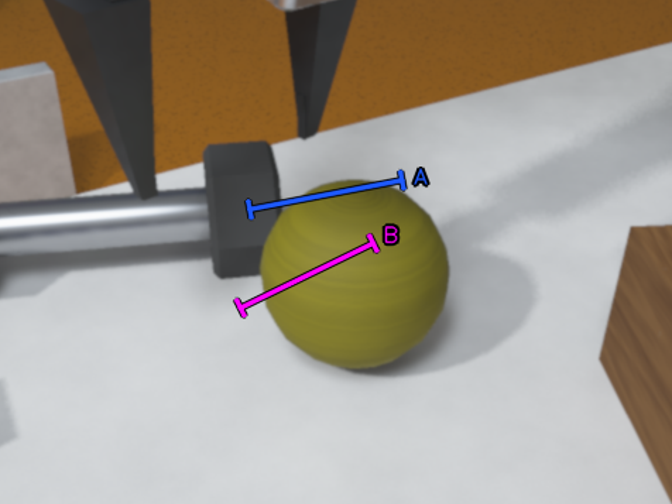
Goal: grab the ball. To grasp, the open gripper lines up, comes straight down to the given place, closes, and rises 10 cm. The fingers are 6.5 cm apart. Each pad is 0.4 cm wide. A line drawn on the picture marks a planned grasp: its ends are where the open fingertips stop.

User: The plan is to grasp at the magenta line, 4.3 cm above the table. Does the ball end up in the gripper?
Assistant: No.
